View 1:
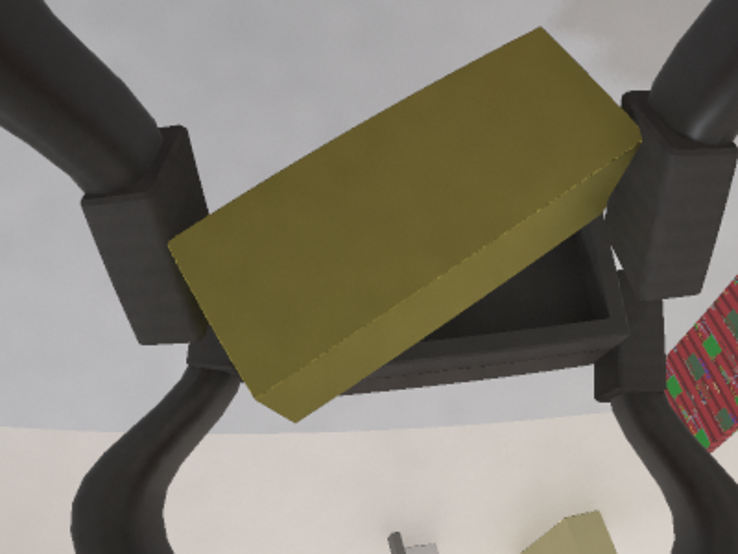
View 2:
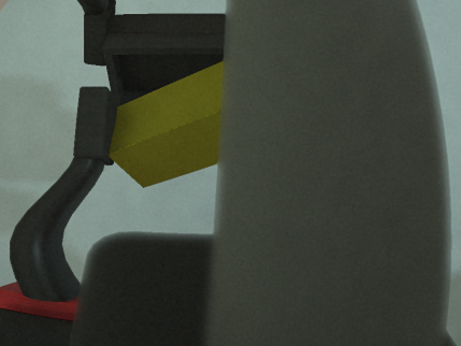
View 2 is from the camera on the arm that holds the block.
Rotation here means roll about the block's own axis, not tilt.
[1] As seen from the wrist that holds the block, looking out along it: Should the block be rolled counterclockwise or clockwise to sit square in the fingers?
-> Clockwise
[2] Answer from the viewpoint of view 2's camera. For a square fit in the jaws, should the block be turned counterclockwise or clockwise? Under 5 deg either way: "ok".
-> Clockwise
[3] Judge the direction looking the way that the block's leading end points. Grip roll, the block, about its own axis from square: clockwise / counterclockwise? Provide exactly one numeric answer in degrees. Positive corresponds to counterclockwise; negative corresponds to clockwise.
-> 30
